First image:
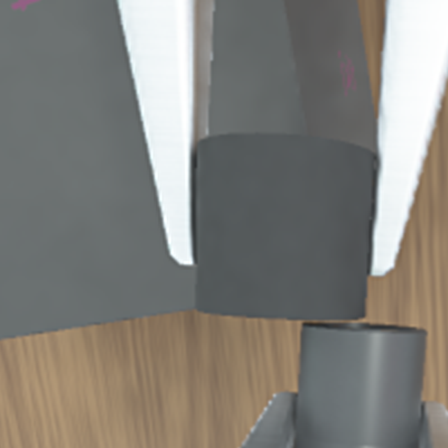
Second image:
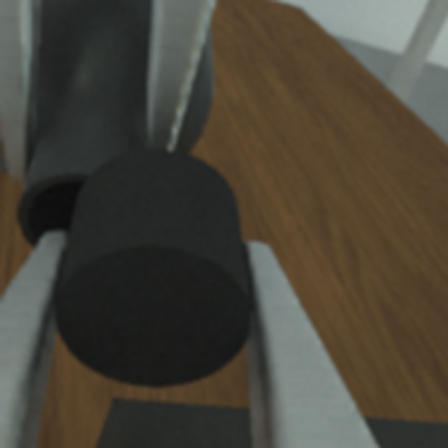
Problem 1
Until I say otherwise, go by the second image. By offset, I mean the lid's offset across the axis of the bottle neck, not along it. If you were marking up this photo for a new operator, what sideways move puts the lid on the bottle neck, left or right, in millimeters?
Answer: Left, 14.1 mm

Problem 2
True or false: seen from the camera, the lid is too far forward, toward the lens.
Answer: True

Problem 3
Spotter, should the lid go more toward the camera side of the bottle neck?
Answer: No
